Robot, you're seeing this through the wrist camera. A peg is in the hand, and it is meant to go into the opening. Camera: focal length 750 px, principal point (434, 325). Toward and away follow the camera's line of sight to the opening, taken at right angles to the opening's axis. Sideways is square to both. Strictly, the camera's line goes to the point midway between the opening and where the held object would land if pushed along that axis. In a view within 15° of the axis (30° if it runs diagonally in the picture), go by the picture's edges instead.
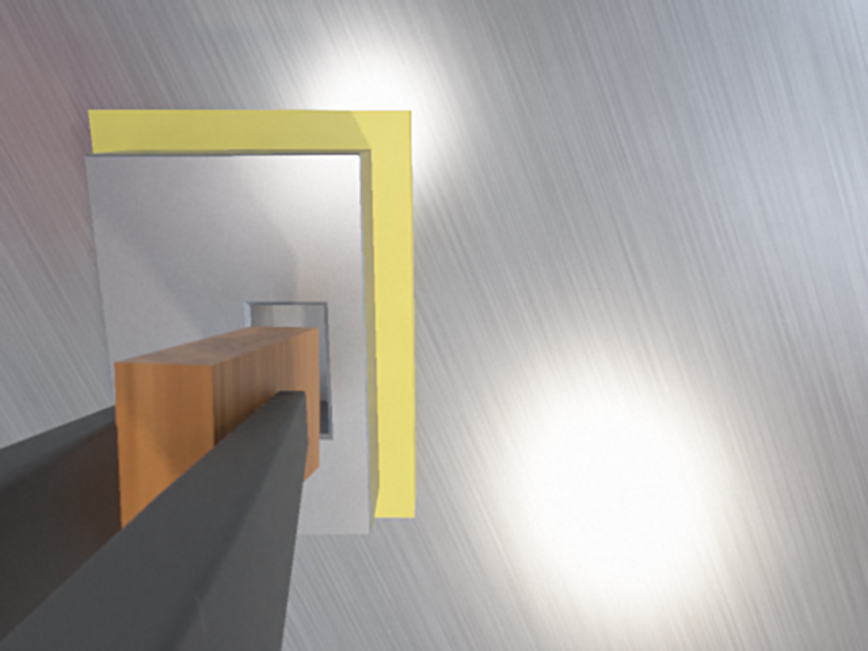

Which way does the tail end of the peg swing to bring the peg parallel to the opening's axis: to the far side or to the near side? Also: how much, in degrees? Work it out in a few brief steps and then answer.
Tip at (285, 396)
30 mm back along its center line: (220, 434)
If it were straight, that would be at (245, 466)
The difference has a component of 14.3 px to the near side
At about 6.02 px/mm, that's 14.3 / 6.02 = 2.4 mm
Its tail end leans asin(2.4 / 30) = 5° that way, so its tip points to the far side
Final answer: 5° to the far side

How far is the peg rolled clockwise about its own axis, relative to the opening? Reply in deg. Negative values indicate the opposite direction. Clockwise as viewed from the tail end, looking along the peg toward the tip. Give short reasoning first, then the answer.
Across its tip, its midline runs from (284, 326) to (286, 464)
Matched to the opening, that would run from (284, 326) to (286, 464)
So it's rolled about 0°
Final answer: 0

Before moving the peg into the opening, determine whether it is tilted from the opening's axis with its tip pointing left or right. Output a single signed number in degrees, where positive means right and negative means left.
+11

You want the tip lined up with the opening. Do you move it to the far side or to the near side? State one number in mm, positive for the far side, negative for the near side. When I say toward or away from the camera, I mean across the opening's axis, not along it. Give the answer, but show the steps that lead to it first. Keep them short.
Tip at (285, 396), opening at (289, 372)
Gap along the axis ≈ 16.5 mm
Pushed straight in, it lands at (301, 368)
Its miss has a component of 9.3 px to the near side
Scale that way ≈ 4.44 px/mm
Offset = 9.3 / 4.44 = 2.1 mm
Final answer: +2.1

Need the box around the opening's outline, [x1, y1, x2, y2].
[248, 306, 328, 436]

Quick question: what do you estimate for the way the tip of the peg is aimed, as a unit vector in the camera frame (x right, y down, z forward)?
[0.13, -0.10, 0.99]

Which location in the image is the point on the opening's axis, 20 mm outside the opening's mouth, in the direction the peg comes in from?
(268, 407)

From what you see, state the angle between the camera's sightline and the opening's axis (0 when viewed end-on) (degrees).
22

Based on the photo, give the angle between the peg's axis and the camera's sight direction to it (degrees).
22
